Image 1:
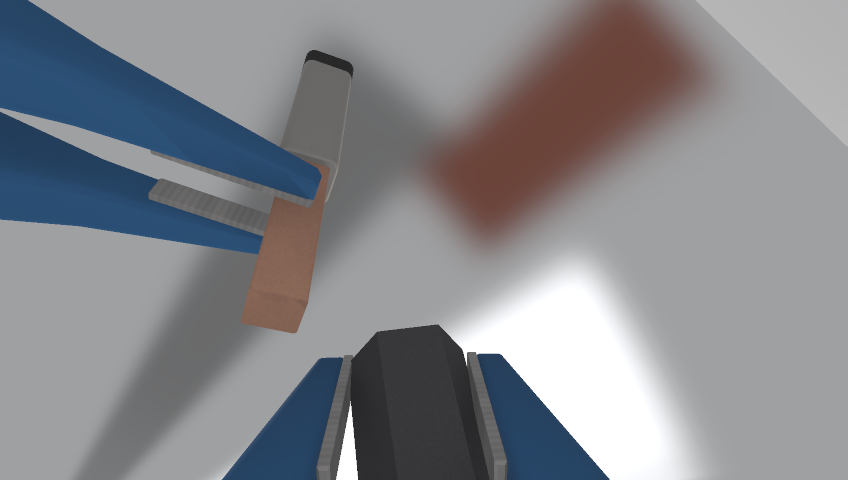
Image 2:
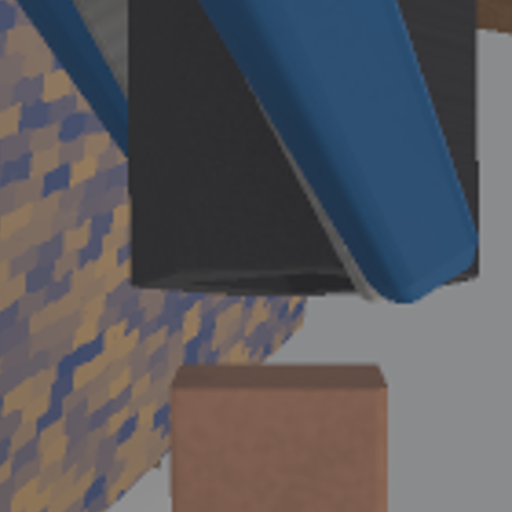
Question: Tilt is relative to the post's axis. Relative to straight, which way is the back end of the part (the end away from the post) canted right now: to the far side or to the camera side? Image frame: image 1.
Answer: Far side
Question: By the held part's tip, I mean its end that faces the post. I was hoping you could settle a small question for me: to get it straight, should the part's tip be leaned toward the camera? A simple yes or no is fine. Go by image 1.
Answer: No
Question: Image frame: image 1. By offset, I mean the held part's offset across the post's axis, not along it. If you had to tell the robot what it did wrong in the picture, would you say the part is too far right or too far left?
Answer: I'd say it's too far right.
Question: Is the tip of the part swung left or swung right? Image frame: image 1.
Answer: It's swung left.
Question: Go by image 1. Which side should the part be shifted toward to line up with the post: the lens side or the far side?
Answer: the lens side
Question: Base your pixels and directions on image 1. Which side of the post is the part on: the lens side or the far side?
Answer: the far side
